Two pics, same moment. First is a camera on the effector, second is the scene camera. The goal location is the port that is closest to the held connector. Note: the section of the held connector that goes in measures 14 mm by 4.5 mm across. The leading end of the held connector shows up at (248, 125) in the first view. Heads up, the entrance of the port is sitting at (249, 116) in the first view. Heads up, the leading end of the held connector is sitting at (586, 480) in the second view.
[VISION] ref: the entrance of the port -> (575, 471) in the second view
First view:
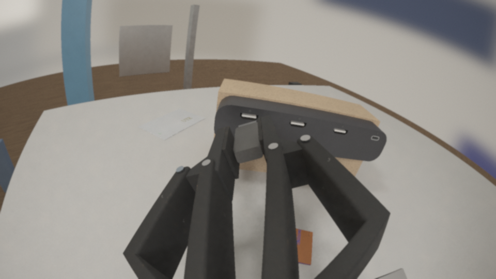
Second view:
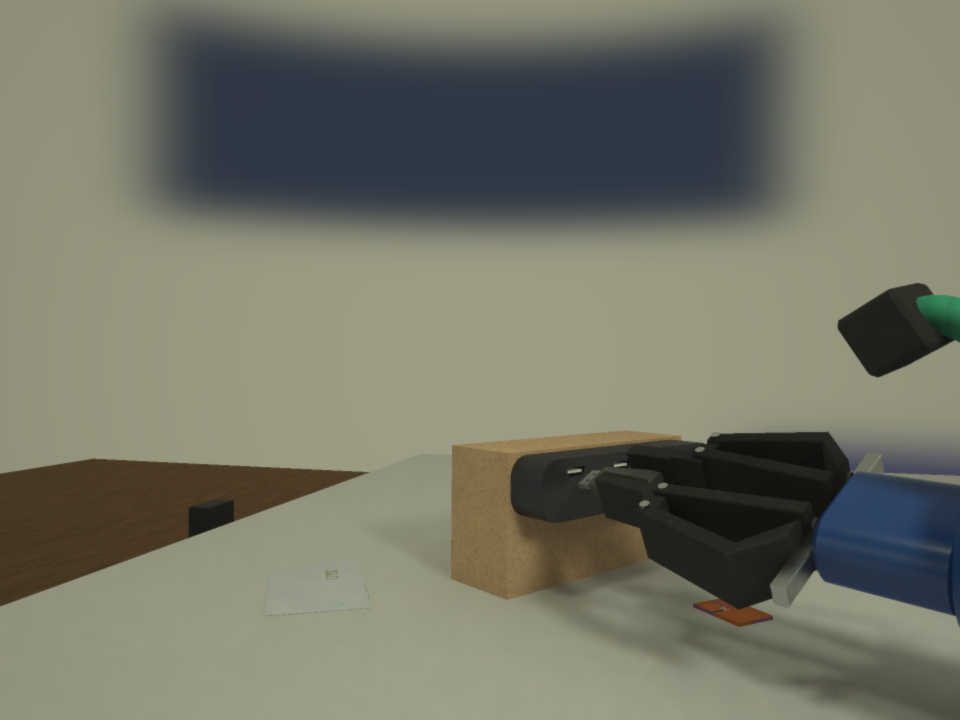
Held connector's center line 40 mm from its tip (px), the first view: (248, 151)
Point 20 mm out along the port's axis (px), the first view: (249, 128)
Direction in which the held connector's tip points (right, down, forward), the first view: [-0.02, -0.45, 0.89]
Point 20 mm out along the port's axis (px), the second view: (604, 475)
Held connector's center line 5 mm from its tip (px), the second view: (593, 481)
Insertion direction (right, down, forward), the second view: [-0.65, 0.00, 0.76]
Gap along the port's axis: 7.6 mm
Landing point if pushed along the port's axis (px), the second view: (575, 478)
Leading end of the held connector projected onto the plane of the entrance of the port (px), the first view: (248, 121)
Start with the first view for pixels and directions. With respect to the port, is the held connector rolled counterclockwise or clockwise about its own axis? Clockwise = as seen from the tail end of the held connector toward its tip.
Counterclockwise
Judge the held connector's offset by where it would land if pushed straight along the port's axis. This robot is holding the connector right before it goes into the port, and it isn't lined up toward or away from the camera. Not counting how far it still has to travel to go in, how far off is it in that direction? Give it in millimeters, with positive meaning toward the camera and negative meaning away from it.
-3.9 mm
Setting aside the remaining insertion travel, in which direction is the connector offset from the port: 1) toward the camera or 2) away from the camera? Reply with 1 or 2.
2
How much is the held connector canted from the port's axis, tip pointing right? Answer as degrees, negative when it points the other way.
-1
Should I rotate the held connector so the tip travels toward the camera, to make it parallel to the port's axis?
Yes
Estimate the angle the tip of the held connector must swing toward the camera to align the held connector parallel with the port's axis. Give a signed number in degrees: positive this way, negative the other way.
3
